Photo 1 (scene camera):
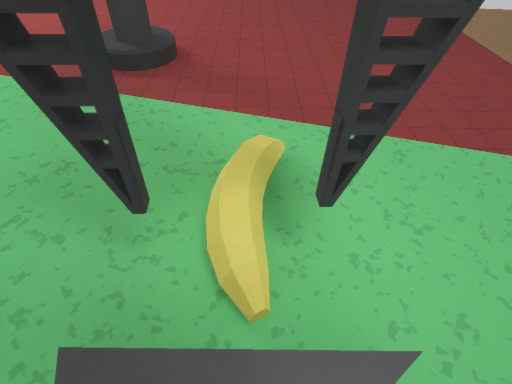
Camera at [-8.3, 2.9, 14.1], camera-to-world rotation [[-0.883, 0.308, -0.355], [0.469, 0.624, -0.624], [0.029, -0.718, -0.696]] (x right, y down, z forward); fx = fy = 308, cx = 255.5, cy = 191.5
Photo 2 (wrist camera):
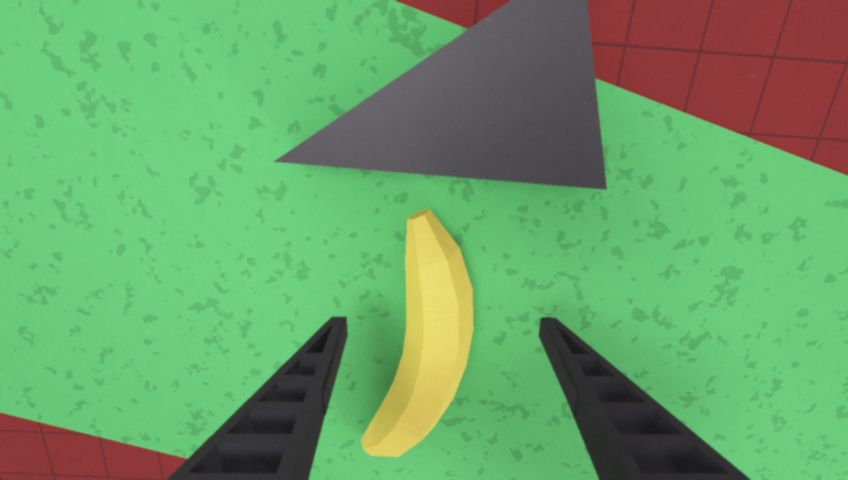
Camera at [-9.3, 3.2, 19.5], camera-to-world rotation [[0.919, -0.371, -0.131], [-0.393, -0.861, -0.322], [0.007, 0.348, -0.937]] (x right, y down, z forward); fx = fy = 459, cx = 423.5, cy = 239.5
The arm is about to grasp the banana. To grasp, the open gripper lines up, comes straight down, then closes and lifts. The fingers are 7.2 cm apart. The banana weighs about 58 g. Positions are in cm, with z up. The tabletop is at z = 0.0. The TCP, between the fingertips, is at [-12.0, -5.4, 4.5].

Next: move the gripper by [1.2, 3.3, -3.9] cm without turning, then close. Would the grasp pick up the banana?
No
